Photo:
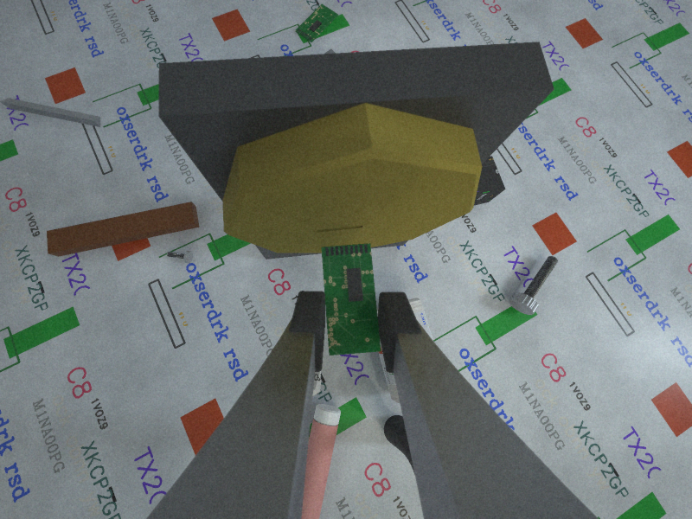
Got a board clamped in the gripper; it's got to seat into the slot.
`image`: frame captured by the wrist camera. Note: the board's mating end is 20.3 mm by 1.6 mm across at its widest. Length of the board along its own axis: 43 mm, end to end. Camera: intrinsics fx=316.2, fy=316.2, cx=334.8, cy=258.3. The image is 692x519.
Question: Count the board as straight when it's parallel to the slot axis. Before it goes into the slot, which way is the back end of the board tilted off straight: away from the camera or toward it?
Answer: The back end is tilted 3.4° away from the camera.

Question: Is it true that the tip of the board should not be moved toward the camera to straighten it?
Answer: Yes

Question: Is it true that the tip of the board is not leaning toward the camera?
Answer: No

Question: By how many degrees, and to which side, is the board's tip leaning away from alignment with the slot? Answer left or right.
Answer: 2.3 degrees, right

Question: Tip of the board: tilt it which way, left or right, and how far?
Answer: 2.3° to the left

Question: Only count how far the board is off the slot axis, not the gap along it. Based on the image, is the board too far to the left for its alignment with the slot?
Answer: No

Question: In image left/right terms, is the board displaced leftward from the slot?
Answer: No

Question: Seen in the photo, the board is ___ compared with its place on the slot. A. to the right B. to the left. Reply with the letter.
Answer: A

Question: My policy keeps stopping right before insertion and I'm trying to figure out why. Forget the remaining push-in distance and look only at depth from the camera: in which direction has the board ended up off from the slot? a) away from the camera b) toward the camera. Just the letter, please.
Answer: b

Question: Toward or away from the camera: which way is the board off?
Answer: Toward the camera

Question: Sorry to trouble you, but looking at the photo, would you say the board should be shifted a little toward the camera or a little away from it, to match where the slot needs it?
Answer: away
